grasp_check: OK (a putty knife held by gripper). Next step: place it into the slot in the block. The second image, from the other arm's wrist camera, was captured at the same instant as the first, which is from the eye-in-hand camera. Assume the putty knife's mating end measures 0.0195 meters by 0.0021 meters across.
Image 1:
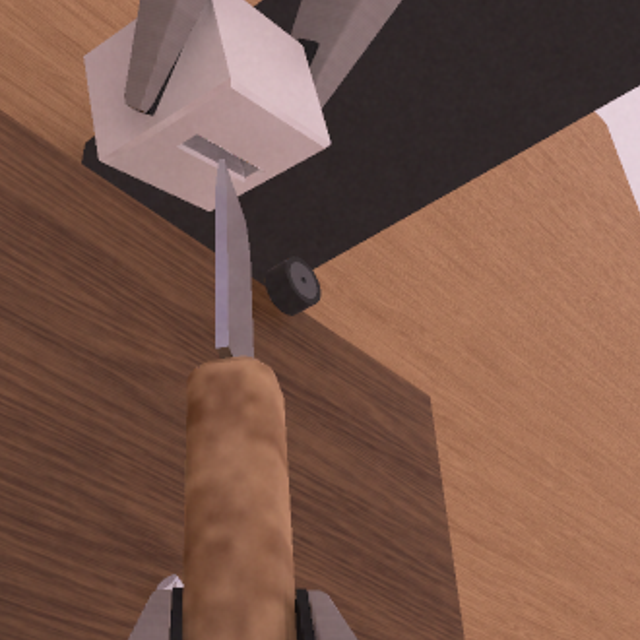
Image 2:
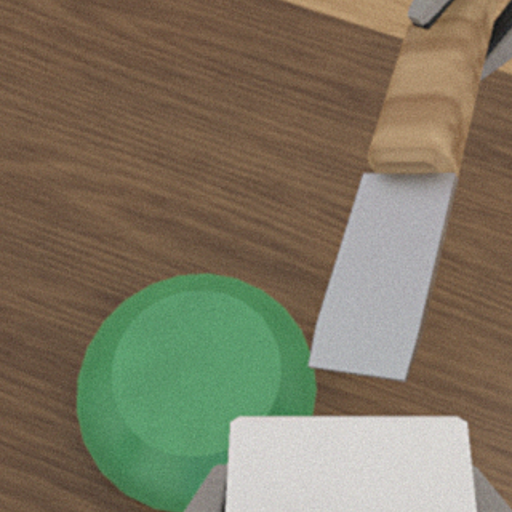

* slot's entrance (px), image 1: (222, 159)
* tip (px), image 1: (232, 192)
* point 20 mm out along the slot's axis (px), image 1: (241, 247)
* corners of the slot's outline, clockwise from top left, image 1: (181, 146), (196, 137), (260, 172), (245, 180)
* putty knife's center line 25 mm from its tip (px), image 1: (234, 297)
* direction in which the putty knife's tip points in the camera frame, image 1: [0.01, -0.75, 0.66]
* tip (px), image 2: (355, 374)
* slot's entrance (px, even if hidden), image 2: (334, 442)
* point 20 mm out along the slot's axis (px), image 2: (332, 327)
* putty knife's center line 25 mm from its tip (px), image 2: (390, 247)
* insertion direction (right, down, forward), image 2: [0.00, 0.84, -0.54]
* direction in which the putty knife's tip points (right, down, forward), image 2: [-0.29, 0.81, -0.51]
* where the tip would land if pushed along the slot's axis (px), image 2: (357, 437)
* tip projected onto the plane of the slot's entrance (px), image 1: (222, 146)
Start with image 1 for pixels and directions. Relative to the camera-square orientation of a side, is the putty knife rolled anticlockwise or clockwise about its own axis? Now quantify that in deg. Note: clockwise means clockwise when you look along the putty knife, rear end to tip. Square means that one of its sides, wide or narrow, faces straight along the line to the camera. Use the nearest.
anticlockwise, 13 degrees
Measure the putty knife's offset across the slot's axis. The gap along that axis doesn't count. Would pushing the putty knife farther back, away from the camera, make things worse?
No
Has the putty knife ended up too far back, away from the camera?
No
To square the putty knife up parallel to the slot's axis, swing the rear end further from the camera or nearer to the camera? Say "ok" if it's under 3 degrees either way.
further
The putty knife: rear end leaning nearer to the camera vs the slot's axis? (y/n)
yes
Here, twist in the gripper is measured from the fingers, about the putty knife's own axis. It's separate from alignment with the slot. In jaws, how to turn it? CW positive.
+15°
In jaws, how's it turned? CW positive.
-15°
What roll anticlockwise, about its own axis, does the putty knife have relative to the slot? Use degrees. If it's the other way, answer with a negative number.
-25
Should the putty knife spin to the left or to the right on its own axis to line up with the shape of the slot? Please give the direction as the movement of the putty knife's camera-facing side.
left
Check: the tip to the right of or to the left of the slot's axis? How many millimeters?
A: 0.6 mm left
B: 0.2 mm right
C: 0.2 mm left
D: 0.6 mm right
D
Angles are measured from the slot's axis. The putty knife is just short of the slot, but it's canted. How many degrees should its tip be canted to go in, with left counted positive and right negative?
+8°
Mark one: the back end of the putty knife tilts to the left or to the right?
left
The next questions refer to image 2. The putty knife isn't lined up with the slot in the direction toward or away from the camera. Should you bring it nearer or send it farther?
Farther
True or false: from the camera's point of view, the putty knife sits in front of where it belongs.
True
